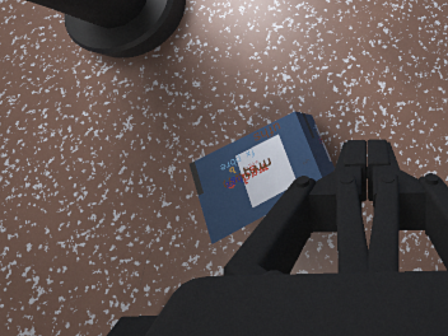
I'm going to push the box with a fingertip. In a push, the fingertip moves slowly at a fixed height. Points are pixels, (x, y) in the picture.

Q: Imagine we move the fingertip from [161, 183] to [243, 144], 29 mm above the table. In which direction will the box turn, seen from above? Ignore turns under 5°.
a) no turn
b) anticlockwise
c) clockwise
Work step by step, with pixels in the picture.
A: In the picture, it goes mostly right.
The center of mass is at [271, 166].
The push's line passes above the center of mass.
Pushing right, above the center of mass, turns it clockwise.
Answer: c
